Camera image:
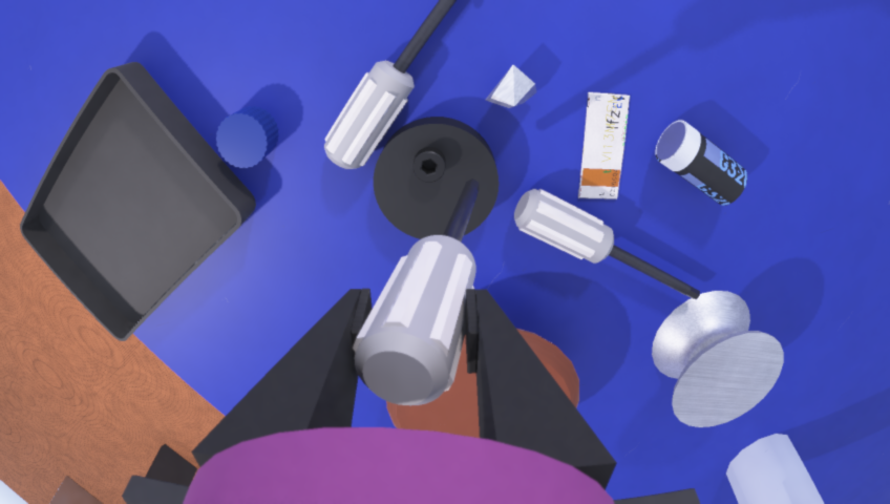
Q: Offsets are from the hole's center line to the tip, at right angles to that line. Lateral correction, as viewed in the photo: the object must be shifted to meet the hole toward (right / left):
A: Left
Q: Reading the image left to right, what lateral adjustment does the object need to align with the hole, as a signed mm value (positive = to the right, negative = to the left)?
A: -21 mm
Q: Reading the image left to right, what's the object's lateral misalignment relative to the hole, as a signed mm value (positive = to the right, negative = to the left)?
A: +21 mm
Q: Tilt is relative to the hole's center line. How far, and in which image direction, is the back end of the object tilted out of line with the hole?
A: 9° to the left
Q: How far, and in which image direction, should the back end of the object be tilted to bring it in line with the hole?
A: 9° to the right
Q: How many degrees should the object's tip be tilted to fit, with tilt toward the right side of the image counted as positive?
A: -9°
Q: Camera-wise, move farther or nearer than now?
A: Nearer
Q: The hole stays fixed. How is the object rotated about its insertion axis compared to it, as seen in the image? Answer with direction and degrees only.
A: counterclockwise 14 degrees
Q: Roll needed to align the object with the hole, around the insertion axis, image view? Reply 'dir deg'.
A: cw 14
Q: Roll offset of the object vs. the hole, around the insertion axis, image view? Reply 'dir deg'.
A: ccw 14
